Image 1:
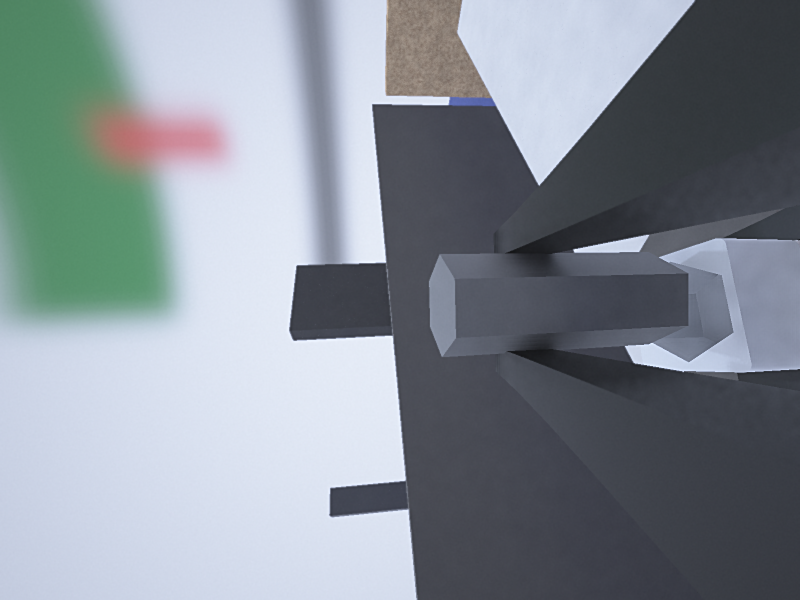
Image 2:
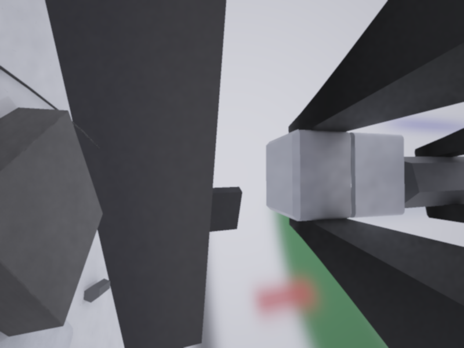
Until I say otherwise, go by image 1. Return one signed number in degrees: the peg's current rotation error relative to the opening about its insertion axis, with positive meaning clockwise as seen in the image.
12
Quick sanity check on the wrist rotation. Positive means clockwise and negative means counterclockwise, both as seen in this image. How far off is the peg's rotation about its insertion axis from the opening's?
12°
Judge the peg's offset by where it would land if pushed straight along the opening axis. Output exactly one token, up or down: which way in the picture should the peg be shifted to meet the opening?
down
